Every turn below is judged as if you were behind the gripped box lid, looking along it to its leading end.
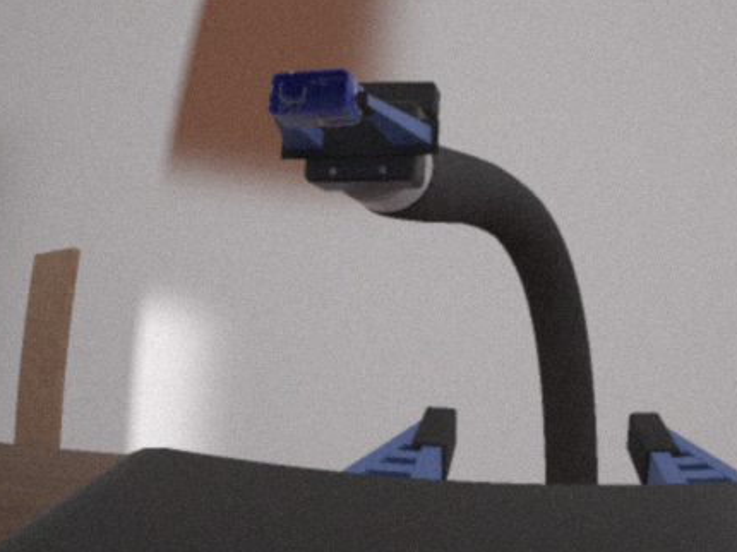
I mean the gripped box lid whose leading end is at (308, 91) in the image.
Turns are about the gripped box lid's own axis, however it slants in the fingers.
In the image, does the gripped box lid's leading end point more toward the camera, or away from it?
Toward
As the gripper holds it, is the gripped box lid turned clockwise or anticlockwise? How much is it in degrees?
0°
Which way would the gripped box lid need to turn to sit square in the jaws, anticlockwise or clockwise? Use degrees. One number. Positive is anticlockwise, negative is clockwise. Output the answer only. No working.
0
